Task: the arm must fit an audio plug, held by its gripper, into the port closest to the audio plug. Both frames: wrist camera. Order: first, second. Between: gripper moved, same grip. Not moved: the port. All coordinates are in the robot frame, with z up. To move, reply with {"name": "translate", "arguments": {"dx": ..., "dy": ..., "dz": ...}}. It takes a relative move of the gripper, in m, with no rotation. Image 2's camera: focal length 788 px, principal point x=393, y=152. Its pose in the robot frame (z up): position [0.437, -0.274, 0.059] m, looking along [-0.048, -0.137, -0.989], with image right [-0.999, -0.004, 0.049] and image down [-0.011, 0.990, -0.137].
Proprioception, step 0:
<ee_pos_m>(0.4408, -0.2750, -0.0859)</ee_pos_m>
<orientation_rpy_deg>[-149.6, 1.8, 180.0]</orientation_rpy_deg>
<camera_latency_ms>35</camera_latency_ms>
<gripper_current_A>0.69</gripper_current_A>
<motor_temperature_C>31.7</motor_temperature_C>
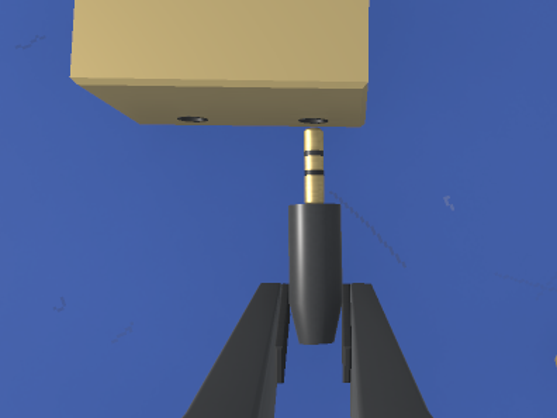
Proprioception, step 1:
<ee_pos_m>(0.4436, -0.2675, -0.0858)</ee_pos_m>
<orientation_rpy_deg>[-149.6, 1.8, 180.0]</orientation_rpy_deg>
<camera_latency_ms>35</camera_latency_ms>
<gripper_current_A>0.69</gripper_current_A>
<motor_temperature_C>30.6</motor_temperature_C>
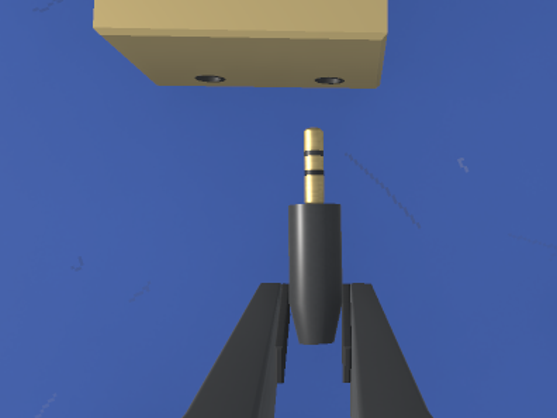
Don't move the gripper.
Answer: {"name": "translate", "arguments": {"dx": 0.0000, "dy": 0.0000, "dz": 0.0000}}
